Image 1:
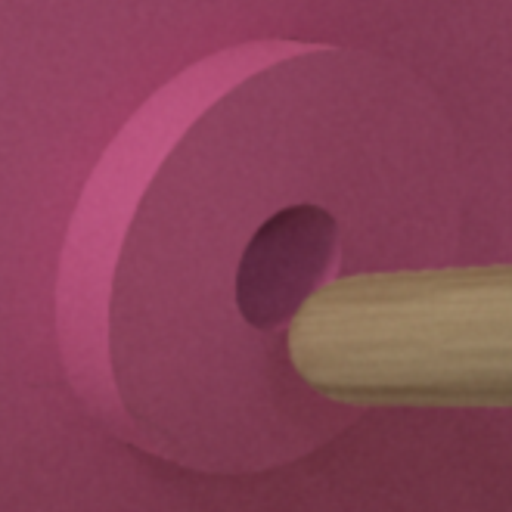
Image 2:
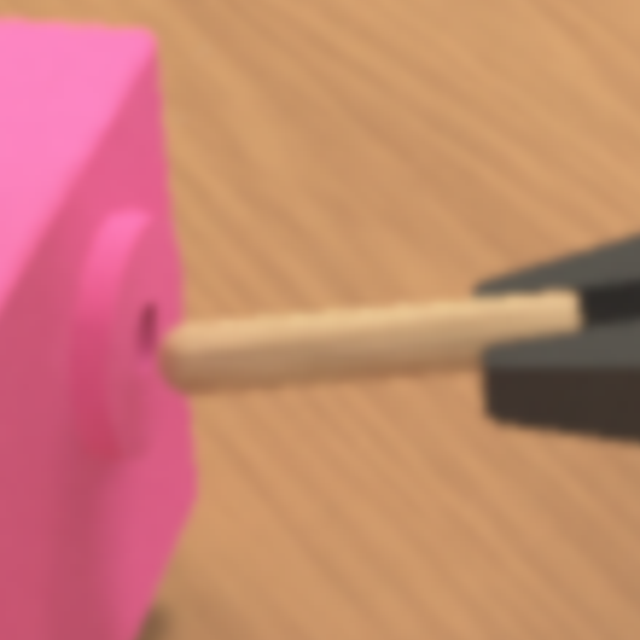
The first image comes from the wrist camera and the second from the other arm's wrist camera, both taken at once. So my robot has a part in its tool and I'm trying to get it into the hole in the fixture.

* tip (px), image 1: (308, 341)
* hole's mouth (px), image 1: (288, 268)
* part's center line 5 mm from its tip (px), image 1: (442, 337)
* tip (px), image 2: (157, 363)
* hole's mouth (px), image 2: (147, 338)
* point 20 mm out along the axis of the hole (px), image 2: (452, 371)
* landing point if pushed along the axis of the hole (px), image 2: (136, 361)
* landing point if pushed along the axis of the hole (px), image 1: (275, 331)

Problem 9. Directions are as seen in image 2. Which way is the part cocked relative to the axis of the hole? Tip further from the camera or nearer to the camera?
nearer

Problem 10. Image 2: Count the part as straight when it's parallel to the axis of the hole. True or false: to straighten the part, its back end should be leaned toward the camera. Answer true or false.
true

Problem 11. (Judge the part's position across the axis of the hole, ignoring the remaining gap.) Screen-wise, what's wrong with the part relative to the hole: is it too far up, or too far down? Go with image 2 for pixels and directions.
It's too far down on the screen.

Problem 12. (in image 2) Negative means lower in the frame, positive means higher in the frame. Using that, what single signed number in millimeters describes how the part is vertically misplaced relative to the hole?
-2 mm

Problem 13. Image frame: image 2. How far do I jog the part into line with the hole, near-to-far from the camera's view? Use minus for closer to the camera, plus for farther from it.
+2 mm

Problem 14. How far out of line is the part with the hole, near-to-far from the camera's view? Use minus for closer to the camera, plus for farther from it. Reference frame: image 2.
-2 mm

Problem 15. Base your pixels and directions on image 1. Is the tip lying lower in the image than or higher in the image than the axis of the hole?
lower

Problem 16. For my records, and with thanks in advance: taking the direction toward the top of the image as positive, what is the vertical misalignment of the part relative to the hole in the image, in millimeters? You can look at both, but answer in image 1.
-2 mm
